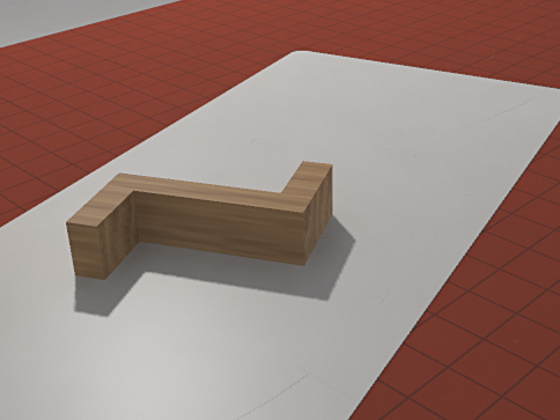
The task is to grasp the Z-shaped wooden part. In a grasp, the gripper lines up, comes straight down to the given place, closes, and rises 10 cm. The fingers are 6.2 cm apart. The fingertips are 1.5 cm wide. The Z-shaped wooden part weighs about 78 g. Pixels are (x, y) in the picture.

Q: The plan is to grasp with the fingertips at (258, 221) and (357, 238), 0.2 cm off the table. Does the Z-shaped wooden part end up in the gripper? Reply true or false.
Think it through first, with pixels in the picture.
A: Way in: clear.
The fingers overlap it by 3.2 cm from their tips.
Width at the pads: 1.8 cm
Once gripped, the pads press on it head-on.
Weight: about 78 g
Center of mass: (208, 217), 5.7 cm horizontally from the middle of where it's gripped
The pads can hold that.
Answer: true
